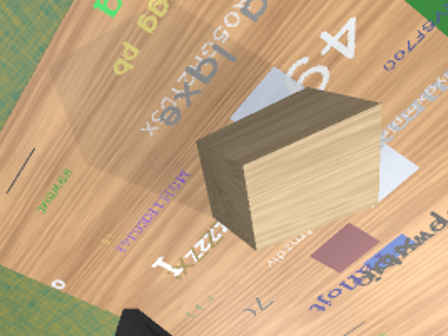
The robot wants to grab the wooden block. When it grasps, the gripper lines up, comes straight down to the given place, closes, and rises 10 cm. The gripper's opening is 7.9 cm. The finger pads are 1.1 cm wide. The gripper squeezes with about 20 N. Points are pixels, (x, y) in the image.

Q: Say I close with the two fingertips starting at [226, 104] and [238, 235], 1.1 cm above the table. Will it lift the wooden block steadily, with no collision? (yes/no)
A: yes
